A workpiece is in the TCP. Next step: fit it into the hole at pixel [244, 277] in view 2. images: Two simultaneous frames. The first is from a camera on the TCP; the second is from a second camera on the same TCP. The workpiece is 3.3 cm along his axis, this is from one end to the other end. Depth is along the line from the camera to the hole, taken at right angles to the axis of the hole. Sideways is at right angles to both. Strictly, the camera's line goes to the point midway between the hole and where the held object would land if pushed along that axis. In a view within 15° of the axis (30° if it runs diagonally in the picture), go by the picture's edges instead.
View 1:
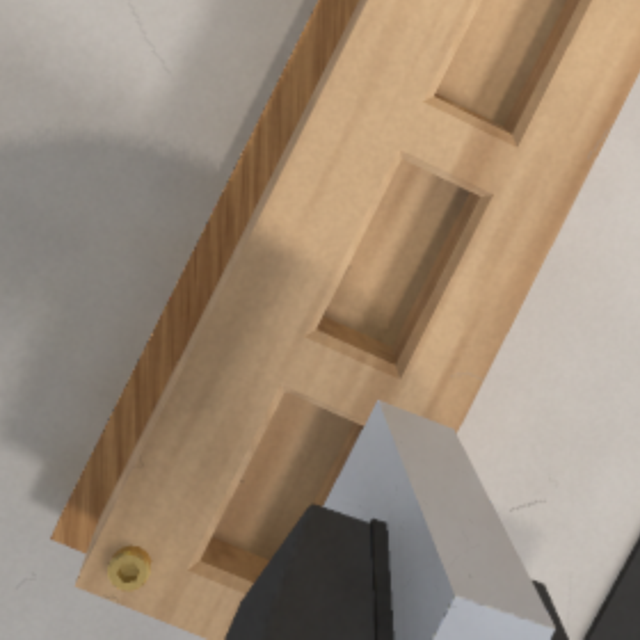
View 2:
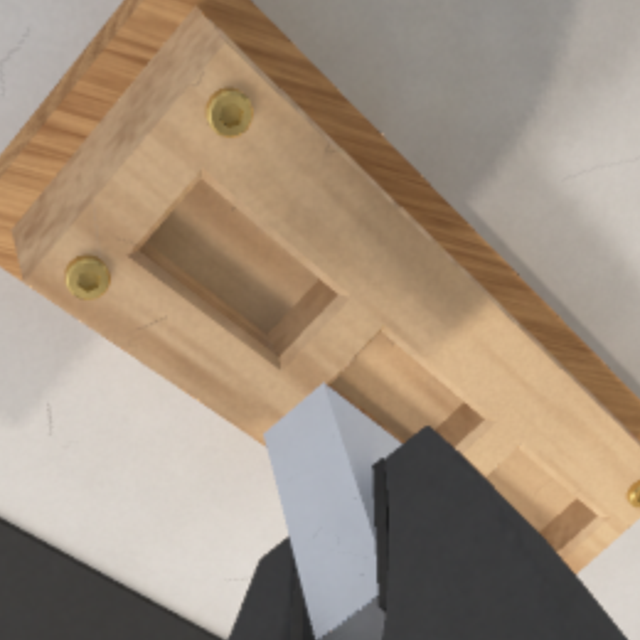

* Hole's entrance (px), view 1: [282, 497]
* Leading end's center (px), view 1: [368, 507]
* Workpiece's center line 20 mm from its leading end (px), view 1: [406, 631]
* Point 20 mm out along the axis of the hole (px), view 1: [277, 587]
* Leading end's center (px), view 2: [356, 455]
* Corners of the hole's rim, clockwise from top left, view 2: [203, 181], [341, 298], [281, 361], [139, 254]
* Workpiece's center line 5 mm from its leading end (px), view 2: [365, 481]
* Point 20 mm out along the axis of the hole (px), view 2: [286, 351]
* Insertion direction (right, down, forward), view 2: [-0.31, -0.61, 0.73]
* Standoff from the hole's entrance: 24.6 mm
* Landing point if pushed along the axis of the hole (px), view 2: [301, 358]
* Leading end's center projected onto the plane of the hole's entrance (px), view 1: [358, 411]
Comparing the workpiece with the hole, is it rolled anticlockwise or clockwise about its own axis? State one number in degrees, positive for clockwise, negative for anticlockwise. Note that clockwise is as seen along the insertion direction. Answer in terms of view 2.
0.4
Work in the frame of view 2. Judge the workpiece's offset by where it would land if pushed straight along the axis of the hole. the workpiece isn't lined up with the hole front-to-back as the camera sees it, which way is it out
back, away from the camera
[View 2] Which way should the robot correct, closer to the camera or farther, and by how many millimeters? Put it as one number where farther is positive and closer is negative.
-15.5 mm
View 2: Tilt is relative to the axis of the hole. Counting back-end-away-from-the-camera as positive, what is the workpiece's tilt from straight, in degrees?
2.8 degrees
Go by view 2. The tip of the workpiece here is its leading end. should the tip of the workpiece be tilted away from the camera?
yes
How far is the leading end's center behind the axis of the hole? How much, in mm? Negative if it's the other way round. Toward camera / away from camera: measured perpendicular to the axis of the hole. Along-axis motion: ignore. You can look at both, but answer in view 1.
-11.5
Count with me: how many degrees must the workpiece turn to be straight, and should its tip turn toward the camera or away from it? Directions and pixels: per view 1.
3.7 degrees, away from the camera.
